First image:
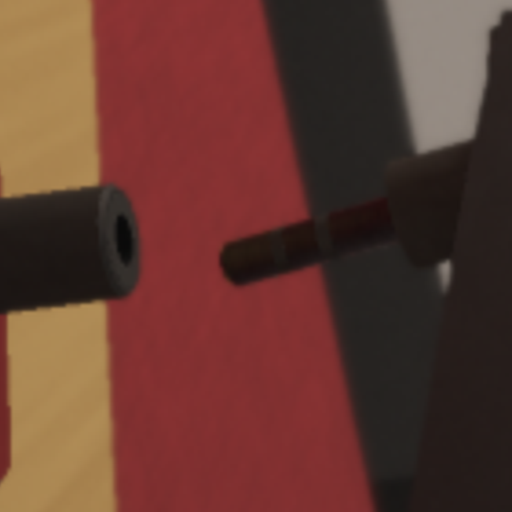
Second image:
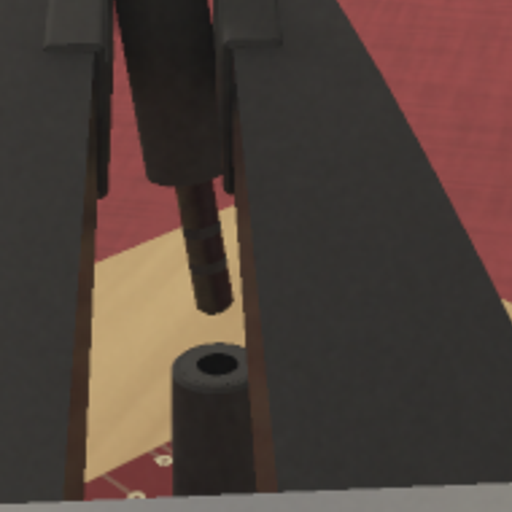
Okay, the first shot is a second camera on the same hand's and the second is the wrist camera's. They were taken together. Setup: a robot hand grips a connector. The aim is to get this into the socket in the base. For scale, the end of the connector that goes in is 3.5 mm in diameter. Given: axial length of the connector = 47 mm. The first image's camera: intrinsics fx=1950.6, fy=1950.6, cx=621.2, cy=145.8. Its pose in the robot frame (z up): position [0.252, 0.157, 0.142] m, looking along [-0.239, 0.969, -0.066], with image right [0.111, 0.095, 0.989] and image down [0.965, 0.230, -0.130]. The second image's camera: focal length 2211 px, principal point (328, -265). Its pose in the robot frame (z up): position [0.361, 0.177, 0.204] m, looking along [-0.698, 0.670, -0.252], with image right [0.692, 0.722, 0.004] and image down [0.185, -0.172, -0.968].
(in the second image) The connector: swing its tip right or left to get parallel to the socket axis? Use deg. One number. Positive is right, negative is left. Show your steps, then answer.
Tip at (215, 308)
20 mm back along its center line: (179, 104)
If it were straight, that would be at (213, 105)
The difference has a component of 34.2 px left
At about 11.26 px/mm, that's 34.2 / 11.26 = 3.0 mm
Its tail end leans asin(3.0 / 20) = 9° that way, so its tip points right
Final answer: -9
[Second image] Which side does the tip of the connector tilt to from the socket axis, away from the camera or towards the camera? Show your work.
If it were straight, the connector would be seen about 61° from end-on
It's seen about 63° from end-on
Its tail end leans 63 - 61 = 2° away from the camera, so its tip points towards the camera
Final answer: Towards
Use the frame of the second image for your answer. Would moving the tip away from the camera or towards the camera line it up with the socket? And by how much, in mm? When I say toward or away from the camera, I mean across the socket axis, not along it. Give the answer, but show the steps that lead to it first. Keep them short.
The second image: tip at (215, 308), socket at (217, 364)
The first image: tip at (225, 266), socket at (123, 240)
Let g be the gap along the axis, d the offset away from the second image's camera, and s the offset to the right in the second image
s ≈ -0.1 mm
In the second image it looks 4.9 mm out along the axis: 0.86 g + 0.51 d = 4.9
In the first image it looks 2.9 mm across the axis (down is positive): -0.59 d + 0.81 s = 2.9
Solving: g = 8.7 mm, d = -5.1 mm
Final answer: Away, 5.1 mm
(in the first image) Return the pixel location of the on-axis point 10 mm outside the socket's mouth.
(252, 223)
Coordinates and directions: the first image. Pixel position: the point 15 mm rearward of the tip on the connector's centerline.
(417, 212)
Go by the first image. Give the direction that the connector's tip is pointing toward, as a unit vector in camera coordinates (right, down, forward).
[-0.95, 0.27, 0.12]
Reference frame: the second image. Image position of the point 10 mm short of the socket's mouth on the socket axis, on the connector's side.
(216, 268)
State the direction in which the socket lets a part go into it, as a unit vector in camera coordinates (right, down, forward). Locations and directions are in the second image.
[0.00, 0.97, 0.25]
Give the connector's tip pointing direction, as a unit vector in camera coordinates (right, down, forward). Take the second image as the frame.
[0.15, 0.96, 0.22]
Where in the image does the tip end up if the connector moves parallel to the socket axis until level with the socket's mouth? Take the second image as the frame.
(216, 393)
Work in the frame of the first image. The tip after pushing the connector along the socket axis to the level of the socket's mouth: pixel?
(110, 281)
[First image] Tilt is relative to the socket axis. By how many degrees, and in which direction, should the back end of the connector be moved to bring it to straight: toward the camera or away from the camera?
4°, away from the camera
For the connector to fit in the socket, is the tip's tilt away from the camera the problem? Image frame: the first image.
Yes
